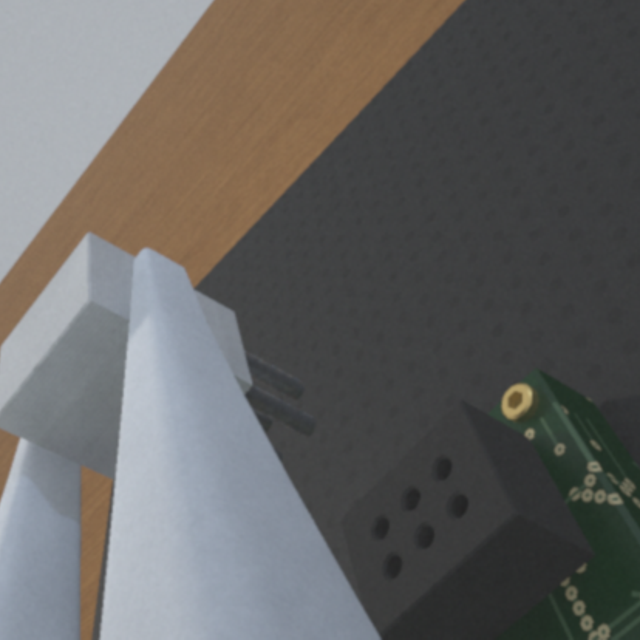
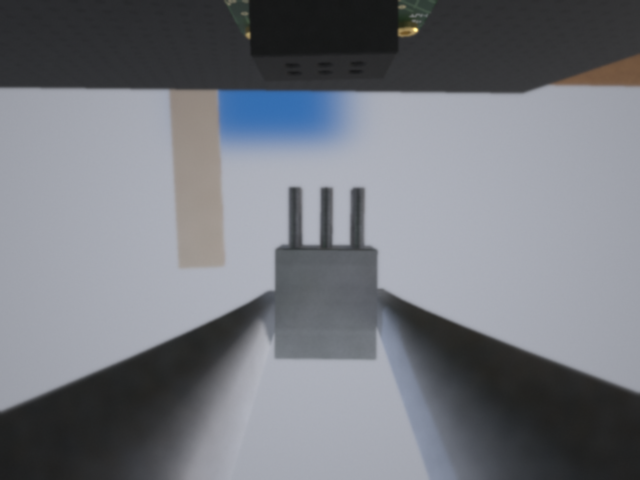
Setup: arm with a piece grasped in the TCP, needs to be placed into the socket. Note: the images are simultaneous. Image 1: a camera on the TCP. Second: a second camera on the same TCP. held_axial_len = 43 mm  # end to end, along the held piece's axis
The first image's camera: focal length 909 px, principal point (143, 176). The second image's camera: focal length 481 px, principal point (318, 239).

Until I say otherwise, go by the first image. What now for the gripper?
Tilt the piece's rear end 4° away from the camera, pivoting on its leading end. Then guide it straight in.
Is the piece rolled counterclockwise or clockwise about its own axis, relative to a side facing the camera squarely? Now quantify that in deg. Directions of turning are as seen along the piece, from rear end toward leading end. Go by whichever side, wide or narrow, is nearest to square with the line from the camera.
34° clockwise
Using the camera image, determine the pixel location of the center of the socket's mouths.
(417, 516)
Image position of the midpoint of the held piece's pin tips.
(271, 441)
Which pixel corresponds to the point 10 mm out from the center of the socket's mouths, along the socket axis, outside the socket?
(370, 492)
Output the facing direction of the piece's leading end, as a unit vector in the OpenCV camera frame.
[0.82, 0.48, 0.31]
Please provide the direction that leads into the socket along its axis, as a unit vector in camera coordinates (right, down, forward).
[0.84, 0.49, 0.25]
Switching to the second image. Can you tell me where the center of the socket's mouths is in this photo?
(324, 69)
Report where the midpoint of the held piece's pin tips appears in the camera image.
(326, 188)
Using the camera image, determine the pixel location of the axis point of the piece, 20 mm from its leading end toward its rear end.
(326, 265)
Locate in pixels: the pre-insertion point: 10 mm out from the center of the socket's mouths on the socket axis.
(325, 109)
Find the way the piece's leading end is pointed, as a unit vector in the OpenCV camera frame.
[0.01, -1.00, -0.05]
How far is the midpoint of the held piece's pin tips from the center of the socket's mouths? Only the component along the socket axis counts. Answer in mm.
30 mm
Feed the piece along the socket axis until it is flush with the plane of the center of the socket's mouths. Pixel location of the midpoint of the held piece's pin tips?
(324, 69)
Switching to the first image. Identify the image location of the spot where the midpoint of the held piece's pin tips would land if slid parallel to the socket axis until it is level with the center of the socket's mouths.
(416, 516)
